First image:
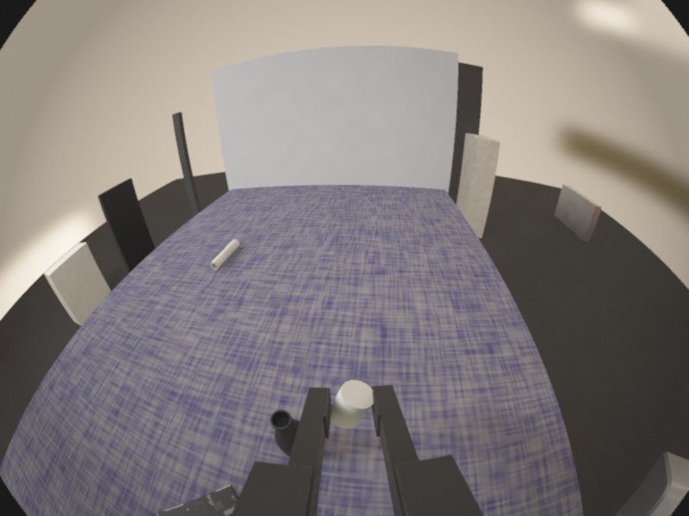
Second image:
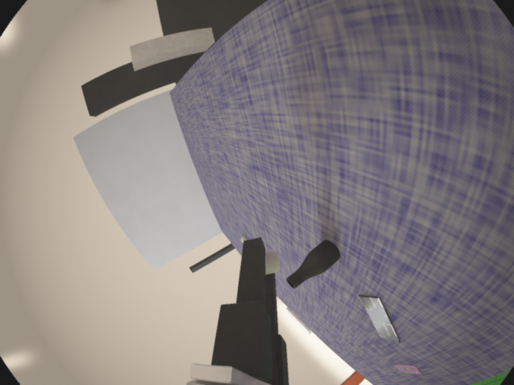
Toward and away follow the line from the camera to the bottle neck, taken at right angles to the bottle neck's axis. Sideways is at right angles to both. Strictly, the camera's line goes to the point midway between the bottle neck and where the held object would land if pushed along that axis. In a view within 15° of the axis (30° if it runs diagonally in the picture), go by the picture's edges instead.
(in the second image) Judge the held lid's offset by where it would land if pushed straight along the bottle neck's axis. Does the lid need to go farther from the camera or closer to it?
Farther from the camera, by 30.6 mm.
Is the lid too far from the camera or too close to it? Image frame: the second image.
Too close to the camera, by 30.6 mm.
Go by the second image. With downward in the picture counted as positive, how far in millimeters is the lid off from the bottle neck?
-25.8 mm
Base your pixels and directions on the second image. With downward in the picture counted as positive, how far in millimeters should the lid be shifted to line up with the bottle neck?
+25.8 mm
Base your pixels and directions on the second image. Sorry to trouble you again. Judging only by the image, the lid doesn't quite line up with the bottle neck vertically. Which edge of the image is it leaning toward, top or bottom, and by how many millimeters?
Top, 25.8 mm
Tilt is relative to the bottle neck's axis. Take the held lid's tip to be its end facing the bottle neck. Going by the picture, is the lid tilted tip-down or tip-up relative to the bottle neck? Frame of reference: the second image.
tip-down
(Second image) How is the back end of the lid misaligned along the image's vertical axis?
Tilted up
